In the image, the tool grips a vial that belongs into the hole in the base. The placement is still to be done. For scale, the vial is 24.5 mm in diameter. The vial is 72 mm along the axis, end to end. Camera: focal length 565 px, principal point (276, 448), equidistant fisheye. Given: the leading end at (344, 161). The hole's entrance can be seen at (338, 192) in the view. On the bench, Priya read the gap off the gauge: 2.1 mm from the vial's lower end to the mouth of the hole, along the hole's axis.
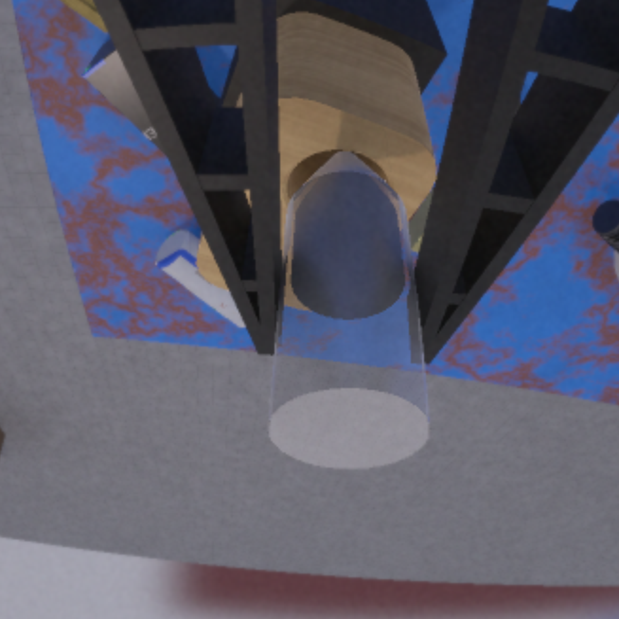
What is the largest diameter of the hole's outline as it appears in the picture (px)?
103

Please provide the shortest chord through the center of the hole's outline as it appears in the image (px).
77

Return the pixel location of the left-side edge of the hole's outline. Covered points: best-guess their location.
(286, 193)

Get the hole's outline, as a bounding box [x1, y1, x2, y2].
[286, 152, 389, 229]

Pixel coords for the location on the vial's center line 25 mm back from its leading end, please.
(346, 229)

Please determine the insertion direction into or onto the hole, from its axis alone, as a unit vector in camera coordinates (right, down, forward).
[0.07, -0.91, 0.41]

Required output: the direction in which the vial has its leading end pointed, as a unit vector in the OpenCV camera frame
[0.07, -0.89, 0.46]

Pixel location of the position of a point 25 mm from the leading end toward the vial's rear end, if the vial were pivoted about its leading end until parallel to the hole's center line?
(345, 234)

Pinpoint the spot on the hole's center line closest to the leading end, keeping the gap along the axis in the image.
(338, 198)

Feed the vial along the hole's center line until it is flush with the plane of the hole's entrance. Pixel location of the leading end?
(344, 156)

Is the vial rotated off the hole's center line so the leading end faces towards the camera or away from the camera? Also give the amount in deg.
3° away

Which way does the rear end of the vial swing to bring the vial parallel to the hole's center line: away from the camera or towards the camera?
Away

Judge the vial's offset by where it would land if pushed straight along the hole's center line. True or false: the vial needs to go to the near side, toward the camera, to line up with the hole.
False
